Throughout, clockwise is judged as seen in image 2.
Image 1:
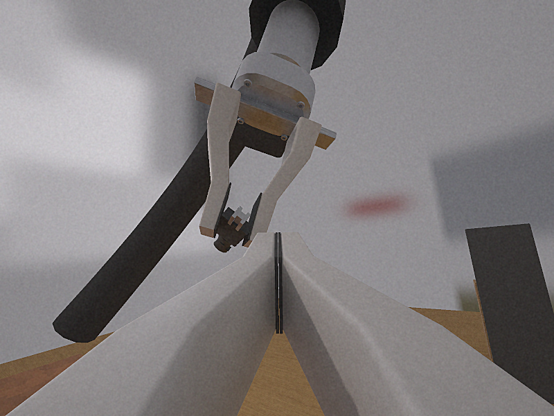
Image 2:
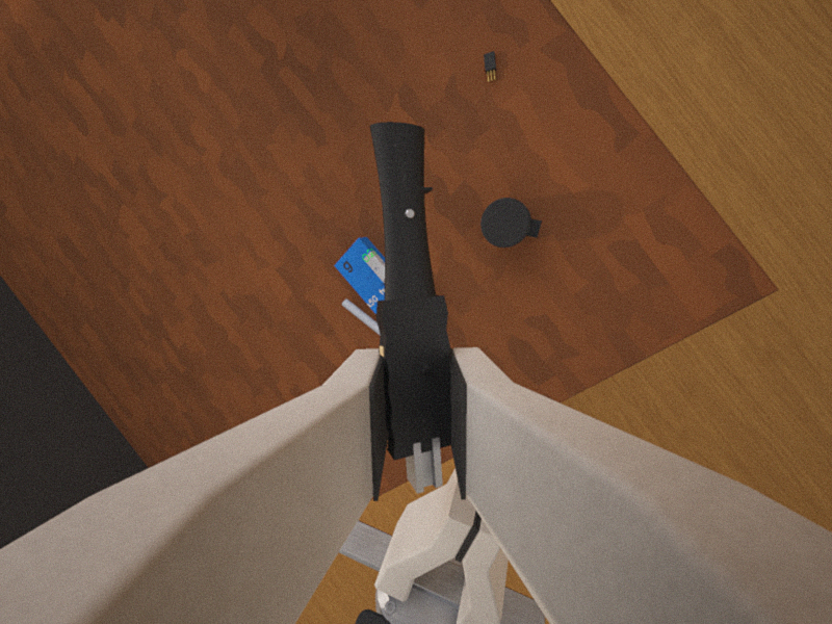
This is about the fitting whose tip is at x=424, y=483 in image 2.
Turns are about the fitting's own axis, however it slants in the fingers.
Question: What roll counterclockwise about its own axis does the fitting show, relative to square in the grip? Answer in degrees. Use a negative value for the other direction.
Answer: 21.3
